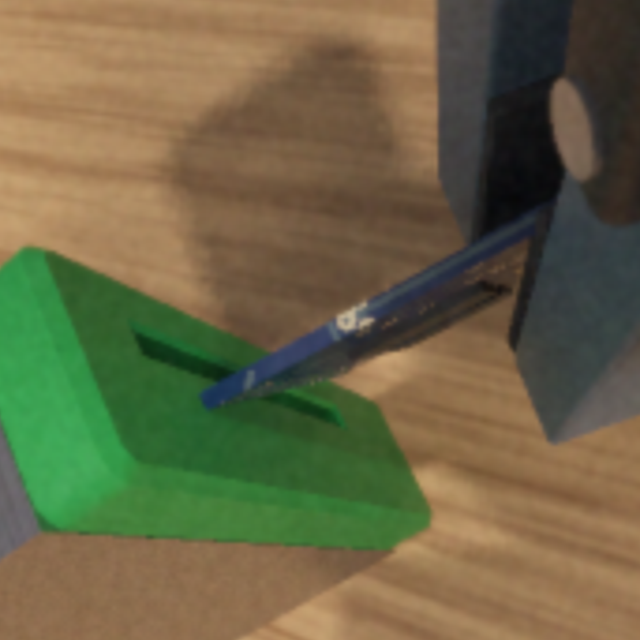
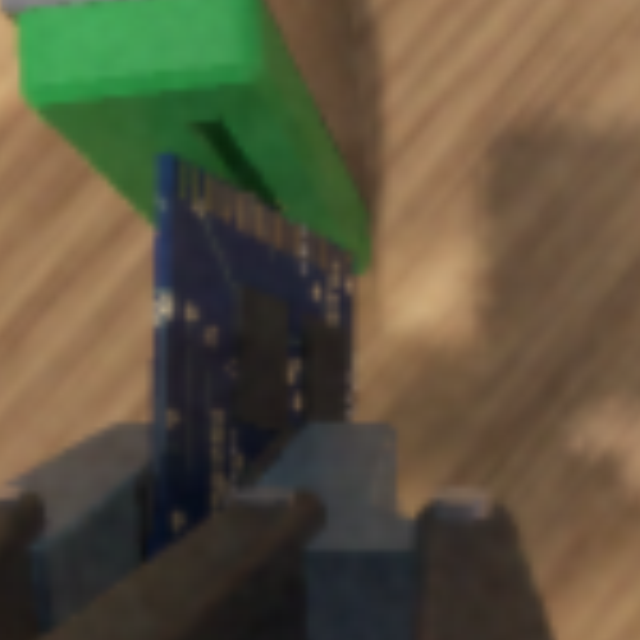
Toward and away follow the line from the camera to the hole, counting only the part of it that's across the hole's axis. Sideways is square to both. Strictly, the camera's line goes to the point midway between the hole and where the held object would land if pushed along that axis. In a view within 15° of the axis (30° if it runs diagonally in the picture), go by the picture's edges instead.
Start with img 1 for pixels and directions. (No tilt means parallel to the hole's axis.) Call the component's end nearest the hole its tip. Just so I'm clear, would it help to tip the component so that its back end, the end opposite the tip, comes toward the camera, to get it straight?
No

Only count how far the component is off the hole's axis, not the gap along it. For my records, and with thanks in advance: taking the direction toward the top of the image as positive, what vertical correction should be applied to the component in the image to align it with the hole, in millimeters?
+1.2 mm

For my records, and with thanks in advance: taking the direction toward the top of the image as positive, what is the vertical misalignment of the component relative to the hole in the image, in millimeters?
-1.2 mm

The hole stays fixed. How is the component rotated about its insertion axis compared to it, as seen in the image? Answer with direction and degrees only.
counterclockwise 18 degrees

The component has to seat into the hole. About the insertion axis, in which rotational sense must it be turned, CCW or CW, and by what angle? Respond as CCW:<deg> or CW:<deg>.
CW:18

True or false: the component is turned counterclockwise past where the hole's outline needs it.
True

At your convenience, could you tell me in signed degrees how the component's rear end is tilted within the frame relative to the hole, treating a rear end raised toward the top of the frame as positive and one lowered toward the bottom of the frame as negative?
-6°

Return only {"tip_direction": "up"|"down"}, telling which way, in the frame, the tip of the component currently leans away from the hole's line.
{"tip_direction": "up"}

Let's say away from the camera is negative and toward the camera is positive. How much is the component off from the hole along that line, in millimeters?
-3.7 mm

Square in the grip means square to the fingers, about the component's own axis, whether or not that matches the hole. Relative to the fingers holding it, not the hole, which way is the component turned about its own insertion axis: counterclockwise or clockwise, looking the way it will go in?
Counterclockwise
